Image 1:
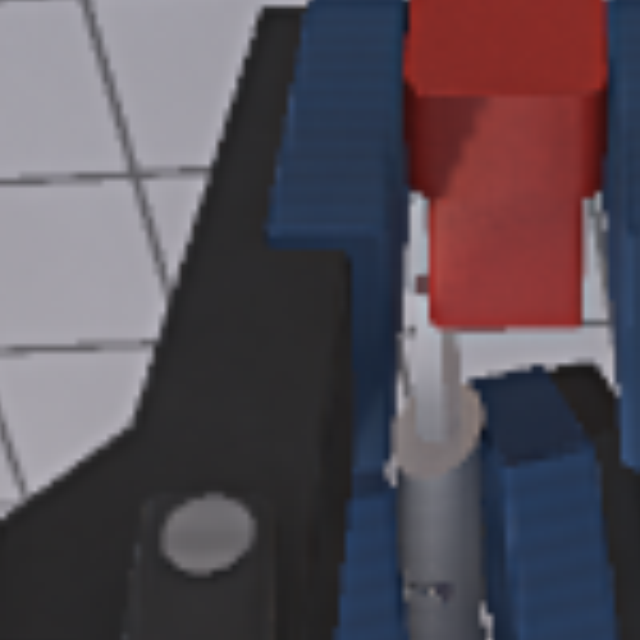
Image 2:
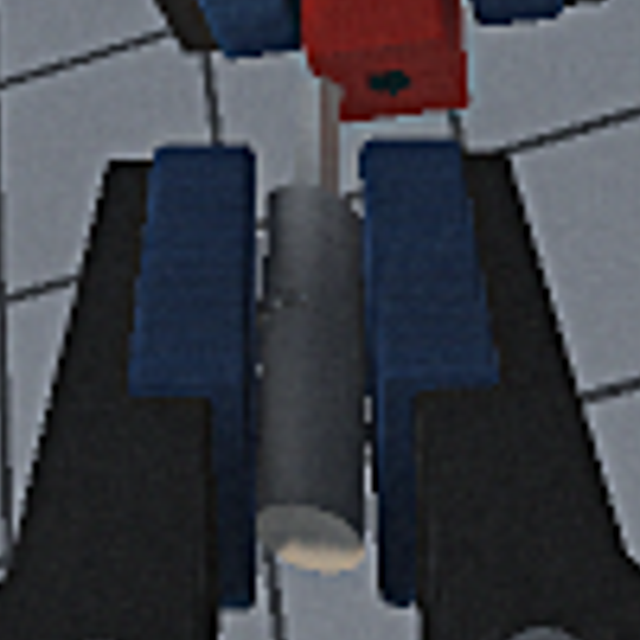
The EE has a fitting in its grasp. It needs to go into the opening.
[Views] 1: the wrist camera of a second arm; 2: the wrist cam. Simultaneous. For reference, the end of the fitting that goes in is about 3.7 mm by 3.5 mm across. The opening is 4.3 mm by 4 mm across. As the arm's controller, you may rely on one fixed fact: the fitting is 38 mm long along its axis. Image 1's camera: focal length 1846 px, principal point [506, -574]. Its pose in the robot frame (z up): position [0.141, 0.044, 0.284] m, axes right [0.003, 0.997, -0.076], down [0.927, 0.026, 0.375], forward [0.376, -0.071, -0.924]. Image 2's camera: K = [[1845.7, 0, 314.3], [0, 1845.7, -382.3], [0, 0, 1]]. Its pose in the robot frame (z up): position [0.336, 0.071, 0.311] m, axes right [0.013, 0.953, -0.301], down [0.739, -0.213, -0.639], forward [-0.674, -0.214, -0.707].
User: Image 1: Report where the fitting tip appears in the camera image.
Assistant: [433, 284]
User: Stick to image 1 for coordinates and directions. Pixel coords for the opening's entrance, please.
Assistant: [507, 267]
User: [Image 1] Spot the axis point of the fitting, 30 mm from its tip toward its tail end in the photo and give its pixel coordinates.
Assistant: [441, 605]
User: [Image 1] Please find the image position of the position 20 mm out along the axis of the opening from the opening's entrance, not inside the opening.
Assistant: [507, 449]
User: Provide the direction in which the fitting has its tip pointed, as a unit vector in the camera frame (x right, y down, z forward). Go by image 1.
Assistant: [-0.01, -0.98, -0.20]
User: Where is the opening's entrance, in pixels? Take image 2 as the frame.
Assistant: [389, 82]
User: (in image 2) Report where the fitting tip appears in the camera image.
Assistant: [318, 88]
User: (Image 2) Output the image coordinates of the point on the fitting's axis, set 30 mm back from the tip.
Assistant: [312, 426]
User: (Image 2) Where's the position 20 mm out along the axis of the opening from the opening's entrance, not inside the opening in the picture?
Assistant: [398, 315]
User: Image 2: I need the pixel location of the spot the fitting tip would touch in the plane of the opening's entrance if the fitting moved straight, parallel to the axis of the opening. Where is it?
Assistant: [318, 83]
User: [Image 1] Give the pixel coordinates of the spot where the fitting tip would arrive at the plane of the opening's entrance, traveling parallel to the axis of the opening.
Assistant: [433, 280]
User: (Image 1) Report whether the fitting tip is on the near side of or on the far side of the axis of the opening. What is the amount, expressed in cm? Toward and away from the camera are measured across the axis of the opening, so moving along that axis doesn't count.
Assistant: Near side, 0.1 cm
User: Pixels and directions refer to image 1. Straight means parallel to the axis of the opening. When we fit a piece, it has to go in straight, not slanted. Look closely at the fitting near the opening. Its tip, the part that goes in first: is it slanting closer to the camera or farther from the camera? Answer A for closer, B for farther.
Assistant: B
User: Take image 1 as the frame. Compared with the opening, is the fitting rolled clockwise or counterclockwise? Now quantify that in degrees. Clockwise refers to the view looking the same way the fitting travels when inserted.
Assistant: Unclear from this view: somewhere between 9 degrees counterclockwise and 50 degrees counterclockwise. I'd look again from closer, or from another side.
